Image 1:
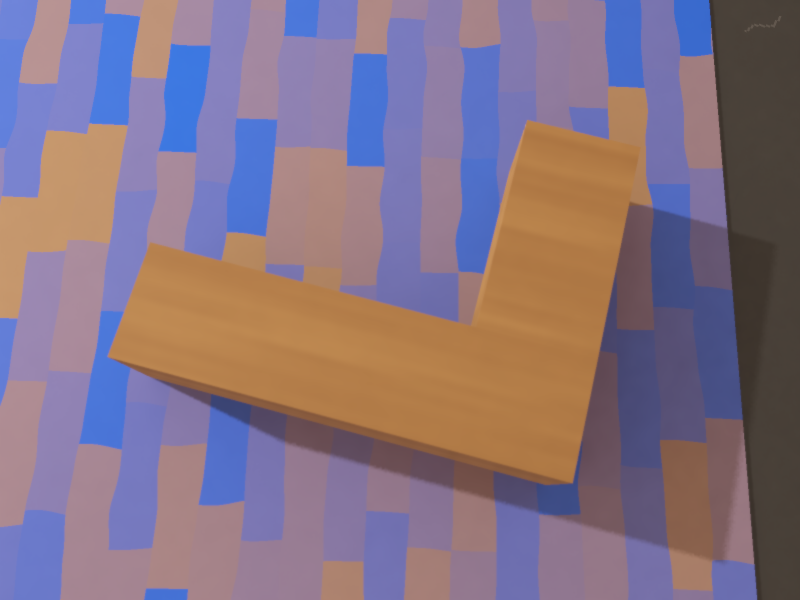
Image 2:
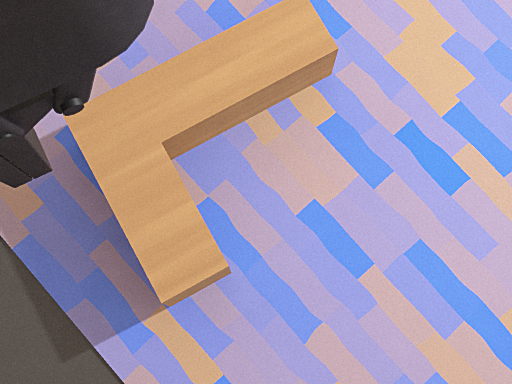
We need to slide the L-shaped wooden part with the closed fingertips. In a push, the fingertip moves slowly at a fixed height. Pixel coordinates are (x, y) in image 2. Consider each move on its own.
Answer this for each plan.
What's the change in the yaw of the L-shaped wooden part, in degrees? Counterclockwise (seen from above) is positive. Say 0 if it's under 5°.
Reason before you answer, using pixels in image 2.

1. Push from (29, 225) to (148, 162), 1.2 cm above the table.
Center of mass: (191, 137)
The line of the push goes through the center of mass.
That leaves almost no lever to turn it.
Answer: 0

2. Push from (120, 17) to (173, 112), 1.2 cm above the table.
Center of mass: (191, 137)
Looking along the push, its line passes 0.1 cm right of the center of mass.
That leaves almost no lever to turn it.
Answer: 0

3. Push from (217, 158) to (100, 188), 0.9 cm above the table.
Center of mass: (191, 137)
Looking along the push, its line passes 1.0 cm left of the center of mass.
Pushing on the left turns it clockwise.
Answer: -10

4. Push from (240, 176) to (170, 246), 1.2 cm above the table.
Center of mass: (191, 137)
Looking along the push, its line passes 2.5 cm left of the center of mass.
Pushing on the left turns it clockwise.
Answer: -16

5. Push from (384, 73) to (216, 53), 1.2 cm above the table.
Center of mass: (191, 137)
Looking along the push, its line passes 3.8 cm right of the center of mass.
Pushing on the right turns it counterclockwise.
Answer: 29

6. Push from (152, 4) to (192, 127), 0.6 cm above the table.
Center of mass: (191, 137)
Looking along the push, its line passes 0.1 cm left of the center of mass.
That leaves almost no lever to turn it.
Answer: 0

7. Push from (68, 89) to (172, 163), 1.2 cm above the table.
Center of mass: (191, 137)
Looking along the push, its line passes 1.3 cm right of the center of mass.
Pushing on the right turns it counterclockwise.
Answer: 25

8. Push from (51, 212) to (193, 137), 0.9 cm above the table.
Center of mass: (191, 137)
Looking along the push, its line passes 0.2 cm left of the center of mass.
That leaves almost no lever to turn it.
Answer: 0
